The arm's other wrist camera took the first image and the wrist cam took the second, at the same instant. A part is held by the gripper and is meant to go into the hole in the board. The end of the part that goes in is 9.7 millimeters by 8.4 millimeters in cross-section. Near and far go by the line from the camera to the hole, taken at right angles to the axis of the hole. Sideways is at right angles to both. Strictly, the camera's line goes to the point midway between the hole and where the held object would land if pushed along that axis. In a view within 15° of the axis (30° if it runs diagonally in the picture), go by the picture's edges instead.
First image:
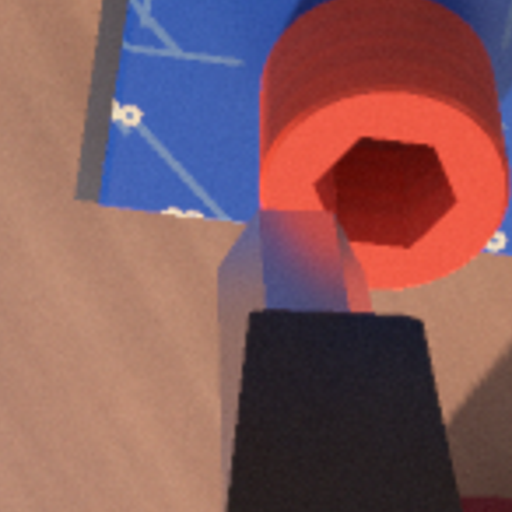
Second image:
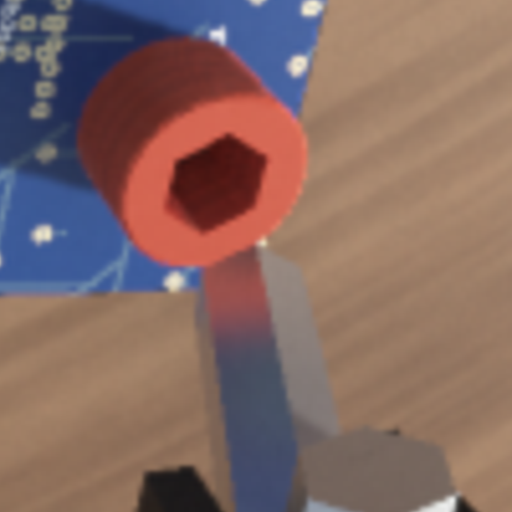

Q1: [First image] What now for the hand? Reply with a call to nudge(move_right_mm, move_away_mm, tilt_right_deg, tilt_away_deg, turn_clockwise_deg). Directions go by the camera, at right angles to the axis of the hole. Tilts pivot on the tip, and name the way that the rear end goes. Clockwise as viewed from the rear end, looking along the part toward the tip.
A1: nudge(6.5, -0.2, -3, 16, 5)
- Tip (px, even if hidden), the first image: (291, 267)
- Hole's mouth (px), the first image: (385, 193)
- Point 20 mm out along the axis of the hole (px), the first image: (400, 388)
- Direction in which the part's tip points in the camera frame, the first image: [-0.09, -0.22, 0.97]
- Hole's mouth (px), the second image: (216, 184)
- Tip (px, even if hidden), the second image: (247, 288)
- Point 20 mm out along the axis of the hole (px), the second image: (307, 301)
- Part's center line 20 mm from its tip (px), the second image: (271, 421)
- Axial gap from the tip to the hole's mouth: 0.7 cm
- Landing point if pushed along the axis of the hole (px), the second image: (215, 246)
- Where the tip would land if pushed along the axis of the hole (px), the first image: (290, 200)

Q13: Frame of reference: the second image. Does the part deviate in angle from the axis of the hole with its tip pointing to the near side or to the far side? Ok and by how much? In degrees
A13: 10.8° to the far side

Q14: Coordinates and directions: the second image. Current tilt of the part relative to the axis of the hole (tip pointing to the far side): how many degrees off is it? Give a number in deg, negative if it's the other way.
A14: 10.8
